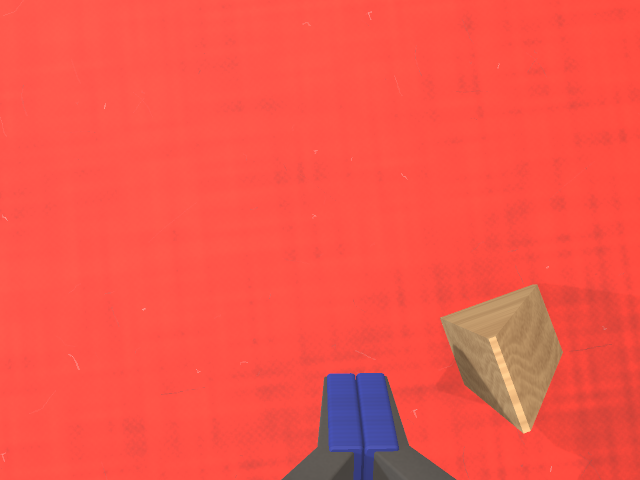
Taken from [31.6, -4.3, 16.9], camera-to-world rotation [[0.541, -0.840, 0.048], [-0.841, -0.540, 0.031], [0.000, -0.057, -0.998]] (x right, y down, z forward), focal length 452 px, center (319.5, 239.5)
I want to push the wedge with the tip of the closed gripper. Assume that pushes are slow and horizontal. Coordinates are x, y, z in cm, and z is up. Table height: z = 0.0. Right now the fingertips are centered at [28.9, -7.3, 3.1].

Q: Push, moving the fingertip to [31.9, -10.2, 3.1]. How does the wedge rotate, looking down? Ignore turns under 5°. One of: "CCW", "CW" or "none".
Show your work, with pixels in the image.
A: The push goes from [355, 397] to [490, 364].
In the image, it goes mostly right.
The center of mass is at [503, 347]. Projected to the push's height, it's at [523, 356].
The push's line passes through the center of mass.
Pushing right, through the center of mass, slides it with almost no turn.
Answer: none

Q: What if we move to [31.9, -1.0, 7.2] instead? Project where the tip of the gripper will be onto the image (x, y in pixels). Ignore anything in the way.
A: [201, 170]

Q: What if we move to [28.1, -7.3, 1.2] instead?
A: [338, 401]

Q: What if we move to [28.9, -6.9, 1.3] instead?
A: [339, 374]

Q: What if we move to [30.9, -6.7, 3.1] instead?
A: [375, 328]
